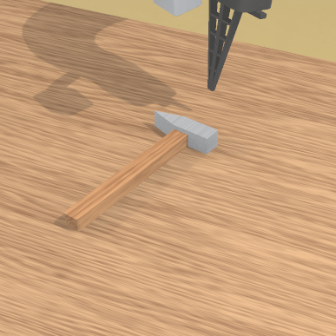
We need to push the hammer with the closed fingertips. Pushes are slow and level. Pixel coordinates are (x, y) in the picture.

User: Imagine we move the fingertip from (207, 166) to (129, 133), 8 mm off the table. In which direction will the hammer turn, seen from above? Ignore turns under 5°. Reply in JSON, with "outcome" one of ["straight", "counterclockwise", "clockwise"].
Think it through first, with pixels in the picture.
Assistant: In the picture, it goes mostly left.
The center of mass is at (181, 137).
The push's line passes below the center of mass.
Pushing left, below the center of mass, turns it clockwise.
Answer: {"outcome": "clockwise"}
